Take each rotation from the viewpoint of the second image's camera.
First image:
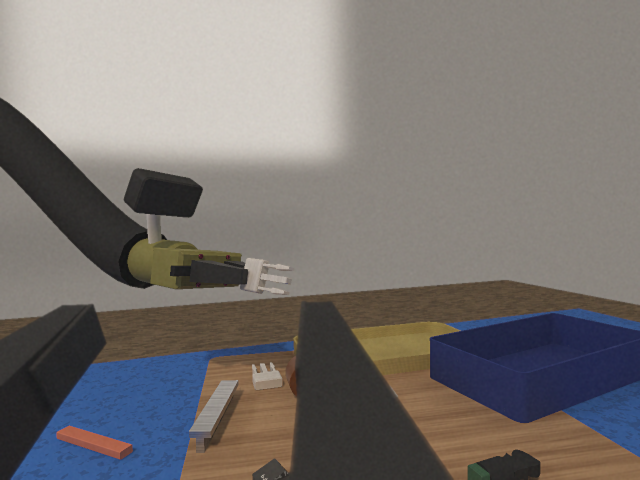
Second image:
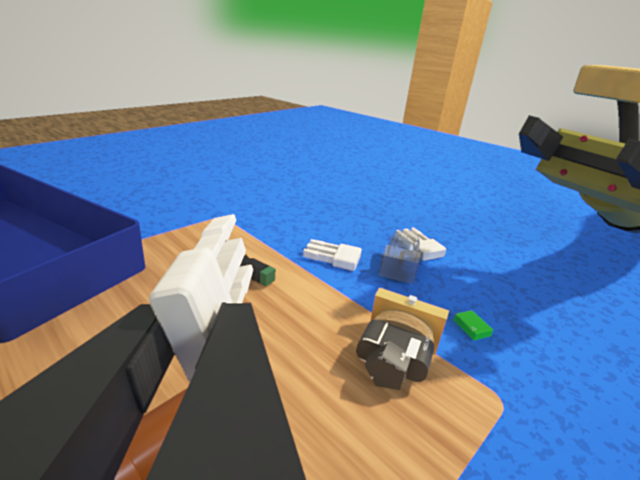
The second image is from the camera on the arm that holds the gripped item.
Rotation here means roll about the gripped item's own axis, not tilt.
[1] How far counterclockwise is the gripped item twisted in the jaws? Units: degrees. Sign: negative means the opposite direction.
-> 10.8
